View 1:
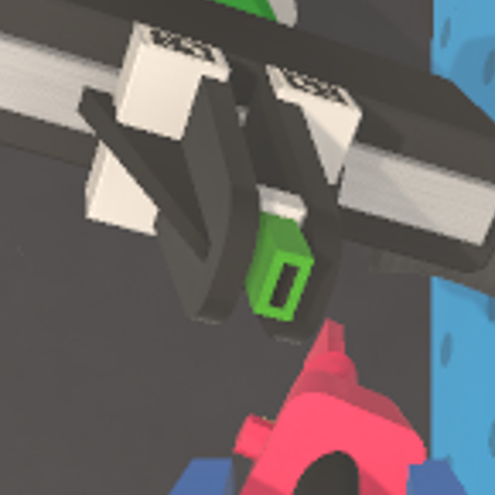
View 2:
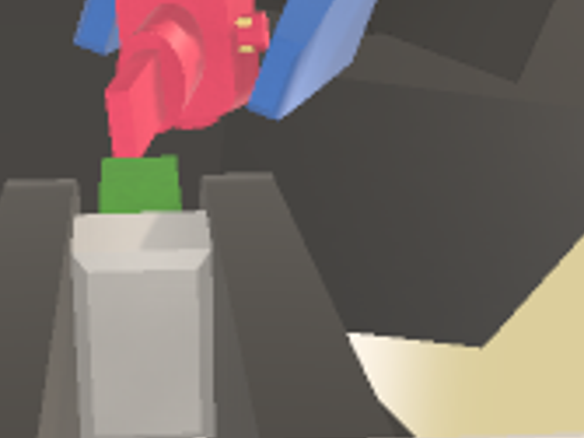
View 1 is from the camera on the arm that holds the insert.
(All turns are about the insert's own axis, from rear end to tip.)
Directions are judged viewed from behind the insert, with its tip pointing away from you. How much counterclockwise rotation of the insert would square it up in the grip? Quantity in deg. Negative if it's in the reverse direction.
25
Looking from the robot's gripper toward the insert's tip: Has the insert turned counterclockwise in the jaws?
No
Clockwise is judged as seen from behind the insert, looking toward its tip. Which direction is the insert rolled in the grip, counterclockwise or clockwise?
Clockwise
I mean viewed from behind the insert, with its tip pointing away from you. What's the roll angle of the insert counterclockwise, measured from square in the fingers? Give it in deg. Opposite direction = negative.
-25
